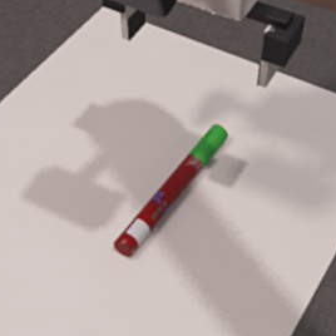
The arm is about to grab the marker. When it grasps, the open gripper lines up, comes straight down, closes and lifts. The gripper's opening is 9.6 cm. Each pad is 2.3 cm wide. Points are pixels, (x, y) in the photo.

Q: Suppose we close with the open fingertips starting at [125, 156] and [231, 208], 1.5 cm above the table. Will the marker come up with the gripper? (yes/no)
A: no
